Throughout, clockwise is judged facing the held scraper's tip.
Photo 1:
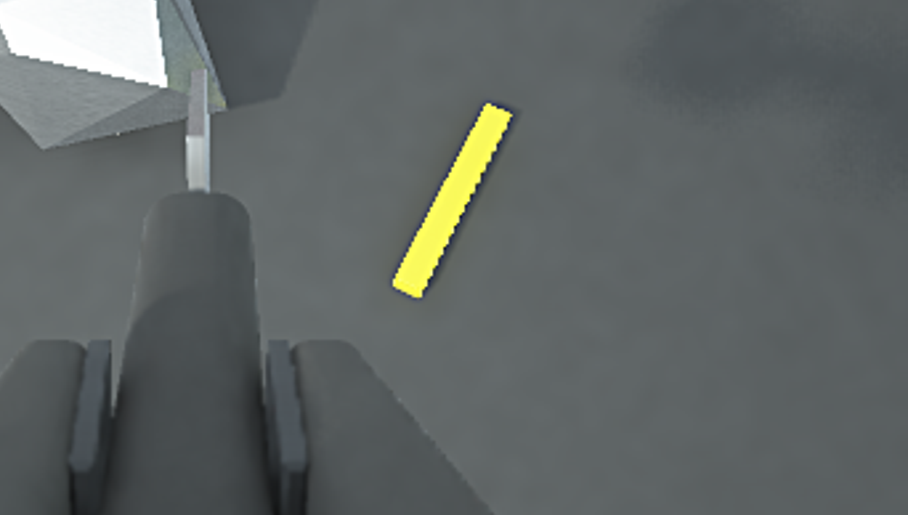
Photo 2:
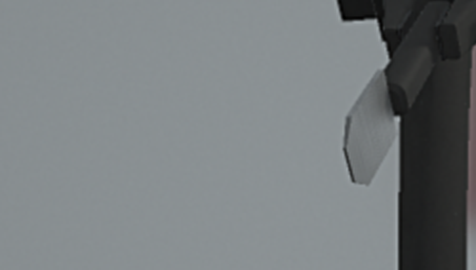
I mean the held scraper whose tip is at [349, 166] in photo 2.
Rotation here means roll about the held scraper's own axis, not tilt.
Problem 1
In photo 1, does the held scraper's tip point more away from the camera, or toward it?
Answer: away

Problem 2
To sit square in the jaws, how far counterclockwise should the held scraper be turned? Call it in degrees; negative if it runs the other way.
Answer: 2
